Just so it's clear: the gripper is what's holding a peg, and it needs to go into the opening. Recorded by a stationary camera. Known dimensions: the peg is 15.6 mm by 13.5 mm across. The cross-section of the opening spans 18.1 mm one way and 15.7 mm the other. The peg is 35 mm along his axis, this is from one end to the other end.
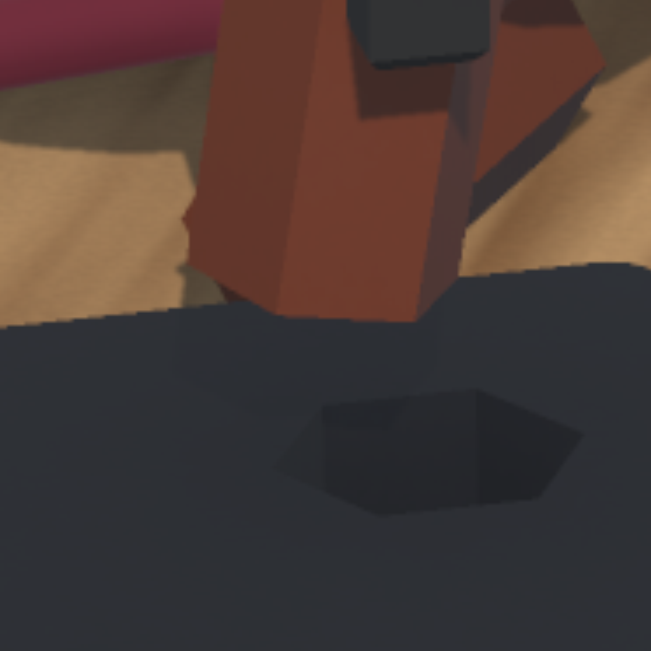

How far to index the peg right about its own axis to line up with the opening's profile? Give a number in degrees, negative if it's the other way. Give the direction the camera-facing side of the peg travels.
1
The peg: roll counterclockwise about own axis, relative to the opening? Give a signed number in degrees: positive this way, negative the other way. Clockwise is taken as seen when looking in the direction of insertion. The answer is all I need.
-1
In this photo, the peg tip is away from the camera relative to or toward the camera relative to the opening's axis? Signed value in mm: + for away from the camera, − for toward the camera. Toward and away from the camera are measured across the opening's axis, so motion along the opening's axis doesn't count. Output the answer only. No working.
-0.7
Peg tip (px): [322, 270]
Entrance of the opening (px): [428, 451]
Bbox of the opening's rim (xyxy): [278, 390, 579, 514]
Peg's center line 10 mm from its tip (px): [347, 103]
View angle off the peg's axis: 68°
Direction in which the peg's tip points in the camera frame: [-0.11, 0.89, 0.44]
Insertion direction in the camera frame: [0.06, 0.89, 0.44]
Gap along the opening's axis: 11.6 mm
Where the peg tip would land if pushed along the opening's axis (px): [327, 459]
